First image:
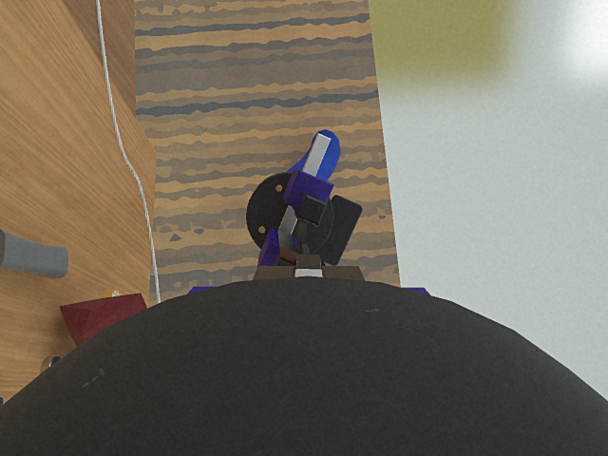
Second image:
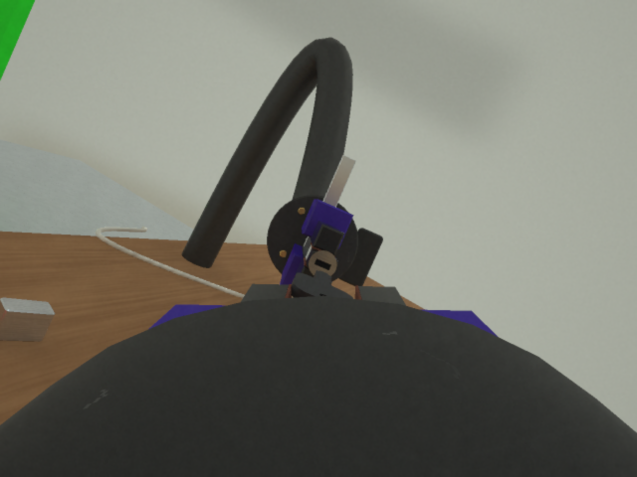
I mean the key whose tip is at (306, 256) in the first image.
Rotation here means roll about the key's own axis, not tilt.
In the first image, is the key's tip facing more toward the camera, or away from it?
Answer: Toward

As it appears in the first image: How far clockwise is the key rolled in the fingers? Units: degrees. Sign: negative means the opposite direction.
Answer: -23

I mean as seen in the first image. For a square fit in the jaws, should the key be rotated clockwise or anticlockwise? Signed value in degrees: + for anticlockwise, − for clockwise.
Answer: -23

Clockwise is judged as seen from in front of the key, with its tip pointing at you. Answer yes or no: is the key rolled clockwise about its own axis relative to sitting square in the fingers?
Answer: No

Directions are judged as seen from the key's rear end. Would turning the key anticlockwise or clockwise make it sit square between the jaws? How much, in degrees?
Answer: Anticlockwise, 23 degrees
